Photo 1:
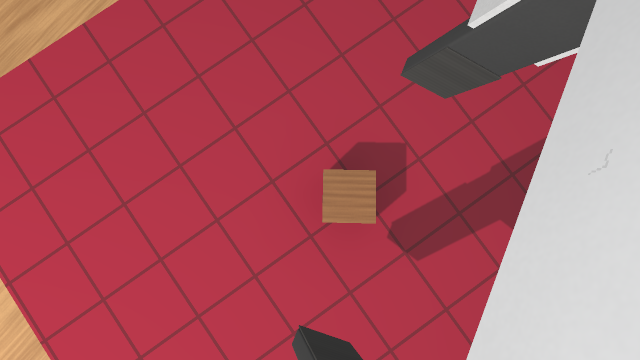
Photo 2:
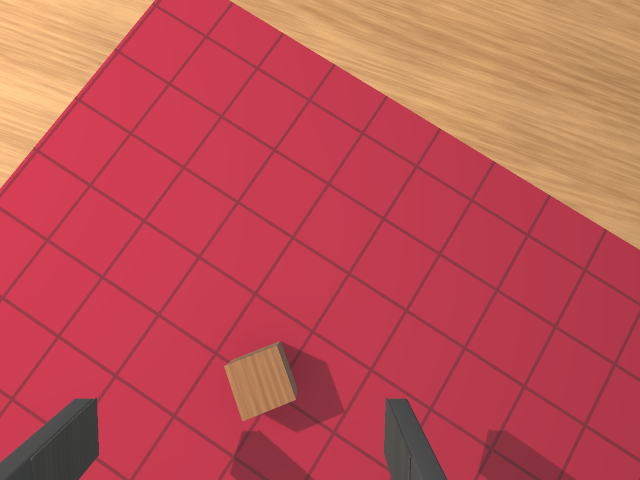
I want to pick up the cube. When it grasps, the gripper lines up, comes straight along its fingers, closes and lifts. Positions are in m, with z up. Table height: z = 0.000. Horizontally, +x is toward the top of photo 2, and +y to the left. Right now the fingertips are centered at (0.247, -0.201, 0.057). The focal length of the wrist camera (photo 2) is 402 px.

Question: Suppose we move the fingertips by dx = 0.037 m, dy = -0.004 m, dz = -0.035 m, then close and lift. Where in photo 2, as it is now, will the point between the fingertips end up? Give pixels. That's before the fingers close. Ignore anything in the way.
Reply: (264, 321)

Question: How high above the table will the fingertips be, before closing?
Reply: 0.022 m

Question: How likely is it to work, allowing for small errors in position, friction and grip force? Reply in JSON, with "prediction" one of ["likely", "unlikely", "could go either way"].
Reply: {"prediction": "unlikely"}

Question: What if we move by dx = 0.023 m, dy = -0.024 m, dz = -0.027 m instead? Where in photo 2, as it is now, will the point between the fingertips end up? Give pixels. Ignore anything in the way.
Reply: (306, 355)

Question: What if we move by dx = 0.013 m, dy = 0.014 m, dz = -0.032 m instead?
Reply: (223, 375)
